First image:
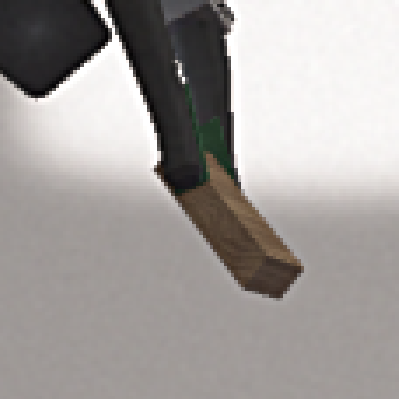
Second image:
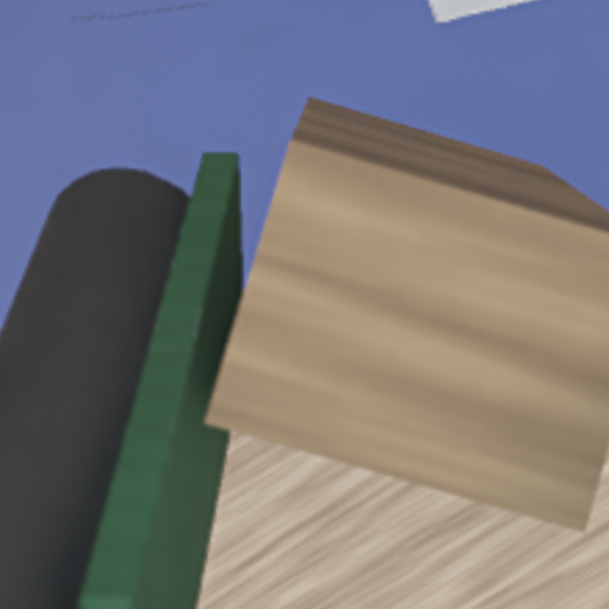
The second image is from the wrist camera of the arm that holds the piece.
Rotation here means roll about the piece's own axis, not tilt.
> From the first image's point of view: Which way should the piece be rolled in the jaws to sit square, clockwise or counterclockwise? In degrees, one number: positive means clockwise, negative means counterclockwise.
17

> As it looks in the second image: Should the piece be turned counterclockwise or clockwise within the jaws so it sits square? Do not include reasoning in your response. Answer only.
Counterclockwise

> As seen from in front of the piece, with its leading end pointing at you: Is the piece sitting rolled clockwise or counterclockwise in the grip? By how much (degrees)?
Counterclockwise, 17 degrees

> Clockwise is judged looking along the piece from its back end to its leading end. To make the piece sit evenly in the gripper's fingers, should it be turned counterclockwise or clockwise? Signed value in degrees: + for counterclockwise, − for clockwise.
17
